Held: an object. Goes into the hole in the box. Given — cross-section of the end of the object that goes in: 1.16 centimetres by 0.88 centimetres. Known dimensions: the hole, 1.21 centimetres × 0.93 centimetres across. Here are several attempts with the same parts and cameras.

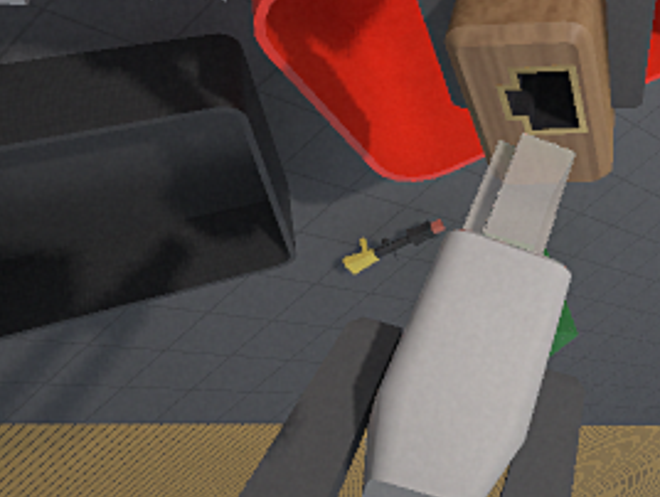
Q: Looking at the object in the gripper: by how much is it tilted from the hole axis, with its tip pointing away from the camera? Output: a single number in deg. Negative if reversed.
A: -3

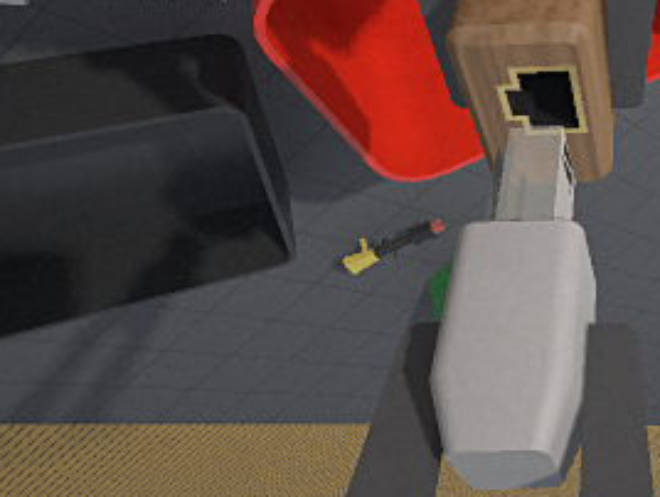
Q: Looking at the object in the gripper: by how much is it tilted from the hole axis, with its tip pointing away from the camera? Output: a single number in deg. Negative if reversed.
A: 0

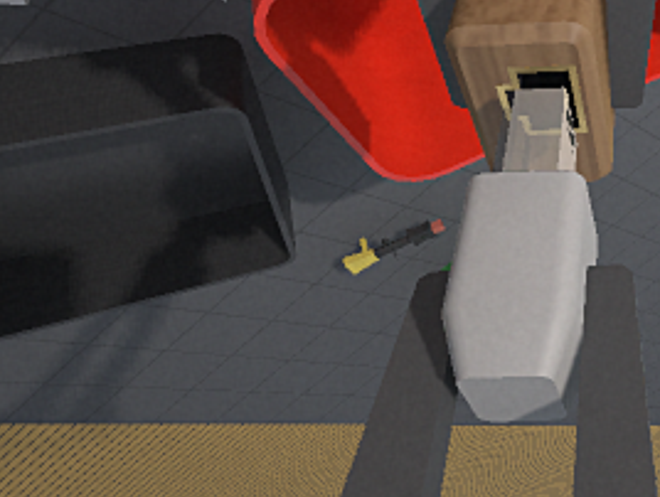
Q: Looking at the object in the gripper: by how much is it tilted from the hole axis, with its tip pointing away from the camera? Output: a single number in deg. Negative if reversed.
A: 0

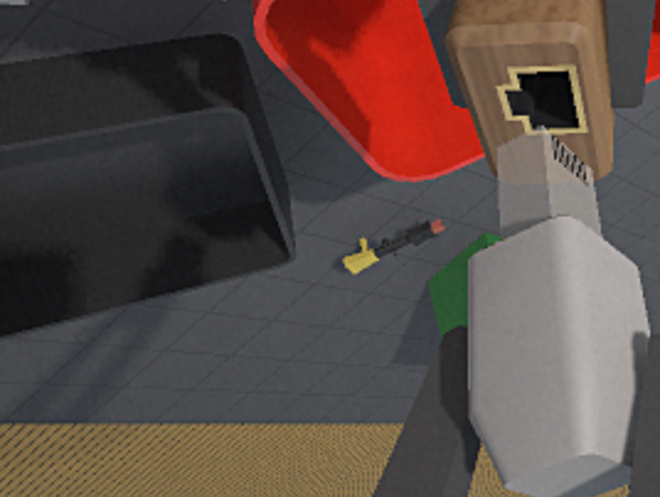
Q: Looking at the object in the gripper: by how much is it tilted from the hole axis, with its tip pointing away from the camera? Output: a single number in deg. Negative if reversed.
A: 2

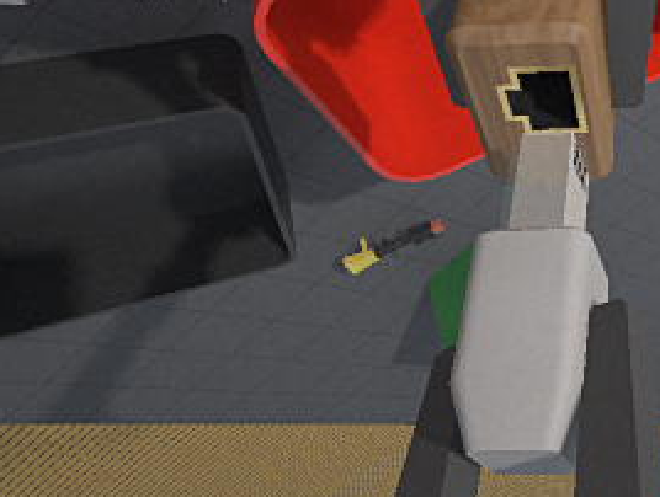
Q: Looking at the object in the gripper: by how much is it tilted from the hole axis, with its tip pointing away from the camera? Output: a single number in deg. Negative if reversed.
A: -5

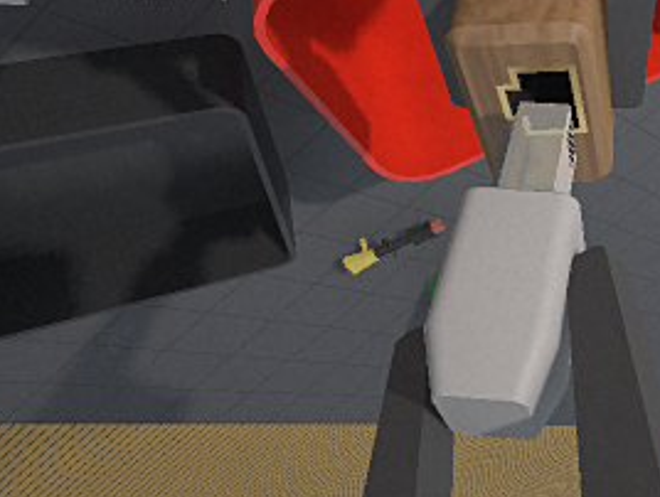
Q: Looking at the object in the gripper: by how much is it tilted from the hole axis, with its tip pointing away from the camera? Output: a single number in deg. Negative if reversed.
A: -2

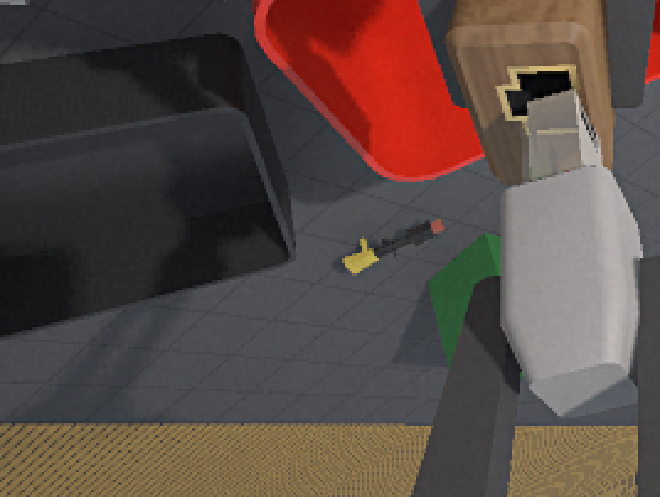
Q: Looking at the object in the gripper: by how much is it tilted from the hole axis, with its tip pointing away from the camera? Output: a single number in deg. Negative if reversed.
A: 2

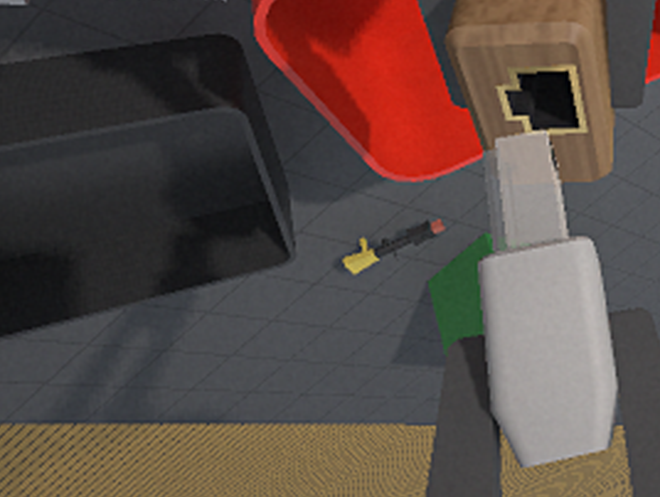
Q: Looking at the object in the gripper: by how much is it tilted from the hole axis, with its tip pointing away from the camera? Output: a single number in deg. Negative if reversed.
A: -16
